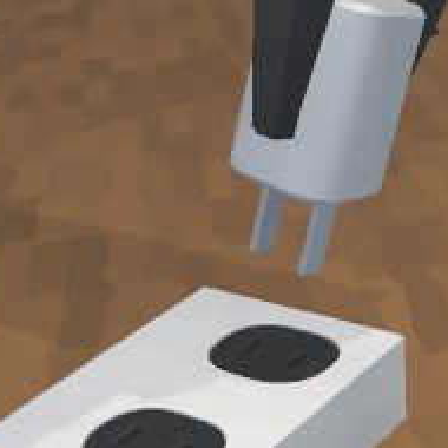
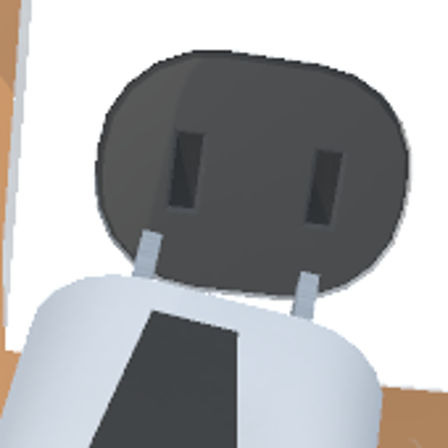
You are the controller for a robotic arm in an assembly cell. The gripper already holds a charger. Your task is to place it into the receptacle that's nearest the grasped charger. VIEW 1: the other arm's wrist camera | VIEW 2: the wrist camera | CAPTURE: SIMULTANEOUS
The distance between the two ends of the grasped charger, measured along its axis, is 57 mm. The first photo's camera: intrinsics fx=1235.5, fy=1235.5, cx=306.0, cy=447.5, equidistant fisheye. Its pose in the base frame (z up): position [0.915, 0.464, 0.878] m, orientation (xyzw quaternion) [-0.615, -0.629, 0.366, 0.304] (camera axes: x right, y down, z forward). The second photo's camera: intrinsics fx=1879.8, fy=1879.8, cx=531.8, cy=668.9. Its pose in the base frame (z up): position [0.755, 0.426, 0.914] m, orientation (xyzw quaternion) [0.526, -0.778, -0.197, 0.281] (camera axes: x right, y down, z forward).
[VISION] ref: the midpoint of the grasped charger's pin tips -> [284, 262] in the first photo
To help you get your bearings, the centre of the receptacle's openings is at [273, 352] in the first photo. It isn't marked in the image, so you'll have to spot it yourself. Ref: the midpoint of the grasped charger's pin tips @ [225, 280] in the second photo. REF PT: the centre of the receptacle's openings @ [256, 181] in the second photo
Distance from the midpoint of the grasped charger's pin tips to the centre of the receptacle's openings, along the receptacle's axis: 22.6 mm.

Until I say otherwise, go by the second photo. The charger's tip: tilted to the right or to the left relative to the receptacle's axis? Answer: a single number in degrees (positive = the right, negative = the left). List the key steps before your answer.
Tip at [225, 280]
10 mm back along its center line: [209, 359]
If it were straight, that would be at [239, 338]
The difference has a component of 34.7 px to the left
At about 13.03 px/mm, that's 34.7 / 13.03 = 2.7 mm
Its back end leans asin(2.7 / 10) = 16° that way, so its tip points to the right
Final answer: 16

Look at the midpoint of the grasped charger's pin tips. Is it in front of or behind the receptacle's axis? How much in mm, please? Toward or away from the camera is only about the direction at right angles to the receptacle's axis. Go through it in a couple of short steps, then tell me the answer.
The second photo: tip at [225, 280], receptacle at [256, 181]
The first photo: tip at [284, 262], receptacle at [273, 352]
Let g be the gap along the axis, d the offset away from the second photo's camera, and s the offset to the right in the second photo
s ≈ -4.7 mm
In the second photo it looks 6.9 mm out along the axis: 0.4 g + 0.91 d + 0.03 s = 6.9
In the first photo it looks 18.1 mm out along the axis: 0.88 g + 0.46 d + 0.13 s = 18.1
Solving: g = 22.4 mm, d = -2.1 mm
Final answer: In front, 2.1 mm

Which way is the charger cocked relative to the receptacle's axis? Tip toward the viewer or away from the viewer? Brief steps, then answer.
Tip at [225, 280]
10 mm back along its center line: [209, 359]
If it were straight, that would be at [239, 338]
The difference has a component of 15.8 px away from the viewer
At about 11.65 px/mm, that's 15.8 / 11.65 = 1.4 mm
Its back end leans asin(1.4 / 10) = 8° that way, so its tip points toward the viewer
Final answer: Toward

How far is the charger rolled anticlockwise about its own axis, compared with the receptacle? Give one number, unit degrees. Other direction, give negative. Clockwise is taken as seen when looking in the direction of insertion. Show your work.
Across its tip, its midline runs from [138, 258] to [311, 302]
Matched to the receptacle, that would run from [137, 261] to [312, 299]
So it's rolled about 3° clockwise
Final answer: -3
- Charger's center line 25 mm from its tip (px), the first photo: [312, 147]
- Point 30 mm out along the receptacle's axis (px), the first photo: [262, 224]
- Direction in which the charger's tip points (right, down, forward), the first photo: [-0.23, 0.85, 0.47]
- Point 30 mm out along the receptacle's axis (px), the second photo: [301, 334]
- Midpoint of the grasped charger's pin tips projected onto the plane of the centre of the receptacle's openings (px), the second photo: [199, 169]
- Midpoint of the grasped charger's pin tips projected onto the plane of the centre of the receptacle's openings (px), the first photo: [292, 358]

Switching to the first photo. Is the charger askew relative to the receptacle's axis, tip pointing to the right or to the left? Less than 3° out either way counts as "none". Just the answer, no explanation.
Left

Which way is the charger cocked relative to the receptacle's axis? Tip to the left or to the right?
Left

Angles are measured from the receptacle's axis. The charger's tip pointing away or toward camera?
toward

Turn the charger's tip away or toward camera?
away

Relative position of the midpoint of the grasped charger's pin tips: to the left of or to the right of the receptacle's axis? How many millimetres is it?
Right, 3.9 mm

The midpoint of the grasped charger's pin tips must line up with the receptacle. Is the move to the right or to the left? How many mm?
Left, 3.9 mm
